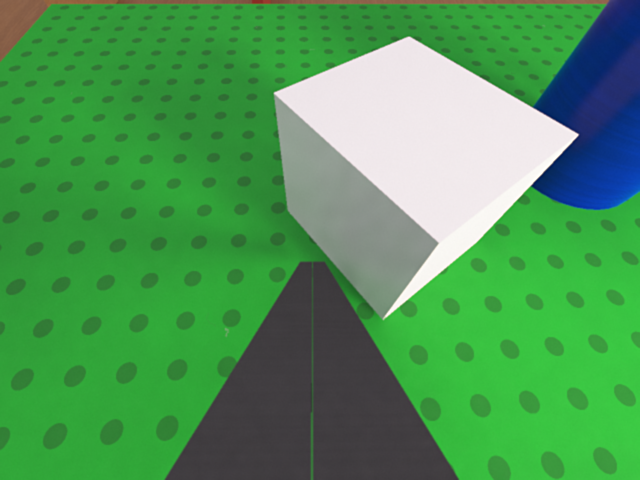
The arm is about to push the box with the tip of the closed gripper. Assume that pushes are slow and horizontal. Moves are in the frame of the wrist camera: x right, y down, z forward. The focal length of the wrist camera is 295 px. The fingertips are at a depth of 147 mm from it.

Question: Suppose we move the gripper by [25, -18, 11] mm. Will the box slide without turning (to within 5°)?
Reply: Yes.
